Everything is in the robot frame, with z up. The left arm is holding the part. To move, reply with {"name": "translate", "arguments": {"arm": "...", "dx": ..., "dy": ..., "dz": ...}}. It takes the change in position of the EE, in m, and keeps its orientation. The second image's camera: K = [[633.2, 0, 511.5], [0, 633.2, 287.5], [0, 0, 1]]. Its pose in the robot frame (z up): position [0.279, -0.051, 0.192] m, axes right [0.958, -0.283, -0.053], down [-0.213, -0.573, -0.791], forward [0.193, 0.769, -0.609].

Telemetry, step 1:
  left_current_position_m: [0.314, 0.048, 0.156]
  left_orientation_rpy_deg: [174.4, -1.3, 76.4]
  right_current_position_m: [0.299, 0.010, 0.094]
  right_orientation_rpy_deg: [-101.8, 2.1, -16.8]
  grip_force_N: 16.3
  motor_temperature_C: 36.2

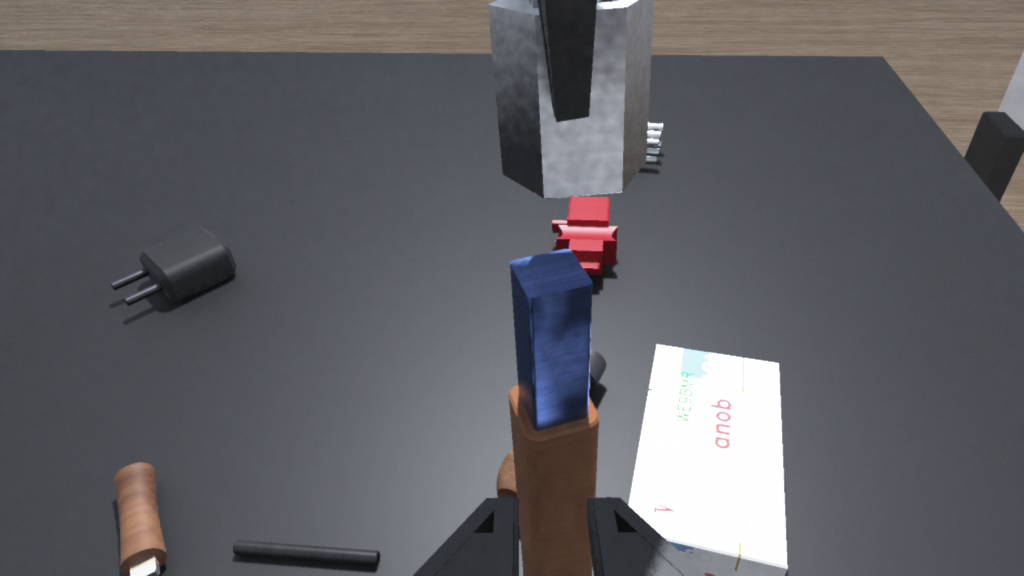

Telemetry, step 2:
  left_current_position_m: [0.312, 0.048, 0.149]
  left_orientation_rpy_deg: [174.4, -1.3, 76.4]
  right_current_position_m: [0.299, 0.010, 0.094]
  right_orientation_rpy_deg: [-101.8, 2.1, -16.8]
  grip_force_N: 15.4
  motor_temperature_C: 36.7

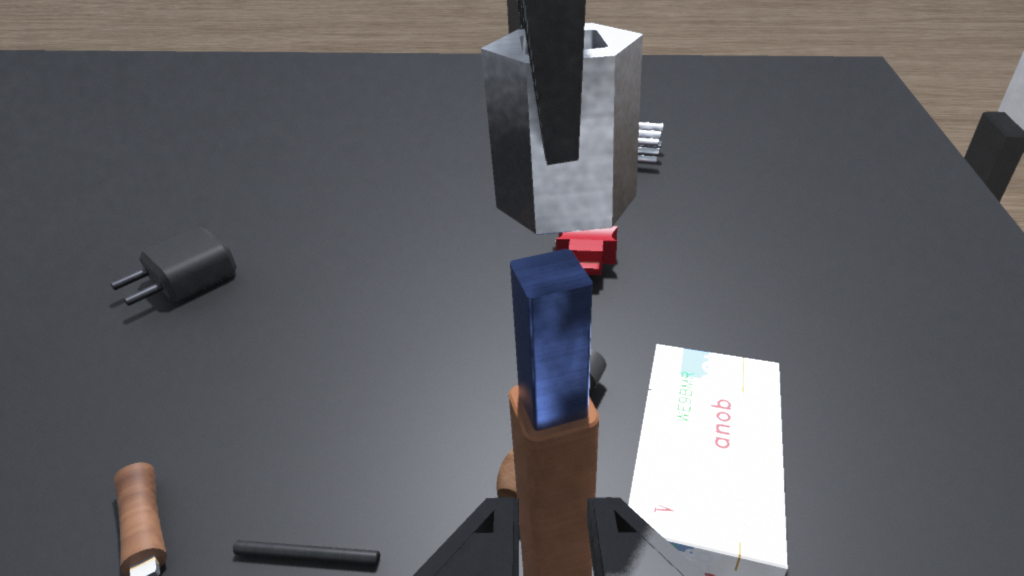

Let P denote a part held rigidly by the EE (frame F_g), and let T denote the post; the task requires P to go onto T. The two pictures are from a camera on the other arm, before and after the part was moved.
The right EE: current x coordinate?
0.299 m

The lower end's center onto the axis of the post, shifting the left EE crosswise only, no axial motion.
{"name": "translate", "arguments": {"arm": "left", "dx": -0.005, "dy": -0.004, "dz": 0.000}}

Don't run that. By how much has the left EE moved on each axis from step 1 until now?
[-0.002, 0.000, -0.007]

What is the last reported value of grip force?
15.4 N
